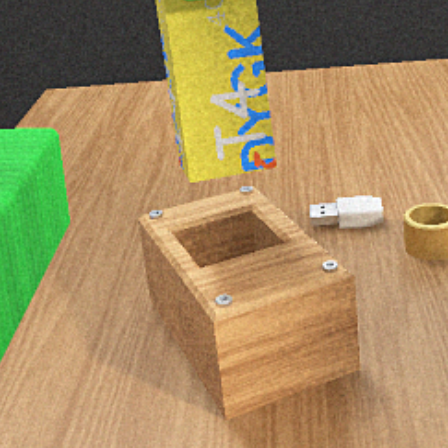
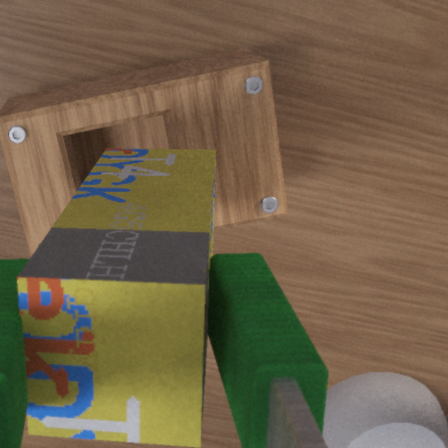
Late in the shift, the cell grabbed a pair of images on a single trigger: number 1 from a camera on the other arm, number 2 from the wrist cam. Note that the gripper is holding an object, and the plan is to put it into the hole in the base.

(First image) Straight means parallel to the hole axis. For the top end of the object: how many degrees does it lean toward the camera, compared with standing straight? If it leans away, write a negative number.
-10°
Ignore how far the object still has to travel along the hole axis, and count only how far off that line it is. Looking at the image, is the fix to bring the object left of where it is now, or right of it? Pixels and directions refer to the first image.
The fix is to bring it left.
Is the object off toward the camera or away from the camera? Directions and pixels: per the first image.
toward the camera
